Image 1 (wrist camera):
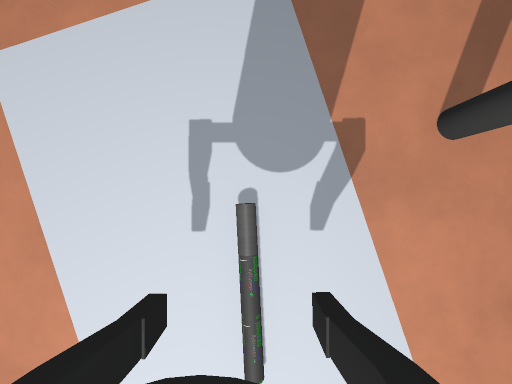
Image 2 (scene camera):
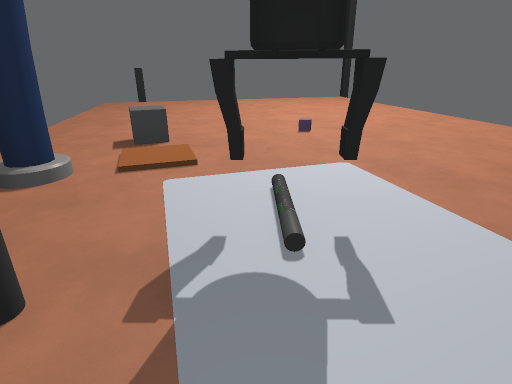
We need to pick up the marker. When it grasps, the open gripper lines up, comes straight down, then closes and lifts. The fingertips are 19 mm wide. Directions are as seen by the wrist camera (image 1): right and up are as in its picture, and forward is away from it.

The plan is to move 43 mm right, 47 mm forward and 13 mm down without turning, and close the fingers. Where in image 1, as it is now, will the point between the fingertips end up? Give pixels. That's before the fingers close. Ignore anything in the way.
(297, 293)

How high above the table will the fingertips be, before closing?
11 mm

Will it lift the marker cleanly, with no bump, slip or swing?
No

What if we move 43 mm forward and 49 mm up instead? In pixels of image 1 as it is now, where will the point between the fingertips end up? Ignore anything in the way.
(243, 216)

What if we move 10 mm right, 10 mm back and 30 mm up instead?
(257, 262)

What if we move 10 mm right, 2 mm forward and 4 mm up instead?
(257, 299)

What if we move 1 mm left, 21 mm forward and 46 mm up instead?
(240, 224)

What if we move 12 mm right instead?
(260, 309)
